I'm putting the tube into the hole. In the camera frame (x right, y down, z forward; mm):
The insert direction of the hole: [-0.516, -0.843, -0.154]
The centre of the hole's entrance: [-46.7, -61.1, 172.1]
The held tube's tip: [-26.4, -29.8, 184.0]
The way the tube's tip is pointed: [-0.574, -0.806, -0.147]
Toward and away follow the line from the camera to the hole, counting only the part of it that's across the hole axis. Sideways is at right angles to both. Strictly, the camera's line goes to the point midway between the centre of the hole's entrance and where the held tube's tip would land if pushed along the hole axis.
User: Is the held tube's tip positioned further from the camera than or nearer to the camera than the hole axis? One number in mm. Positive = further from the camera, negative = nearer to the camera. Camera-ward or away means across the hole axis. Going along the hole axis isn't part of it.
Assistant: 5.9
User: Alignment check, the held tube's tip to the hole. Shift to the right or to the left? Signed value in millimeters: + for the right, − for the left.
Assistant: -1.2
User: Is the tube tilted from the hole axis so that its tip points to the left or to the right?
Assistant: Left
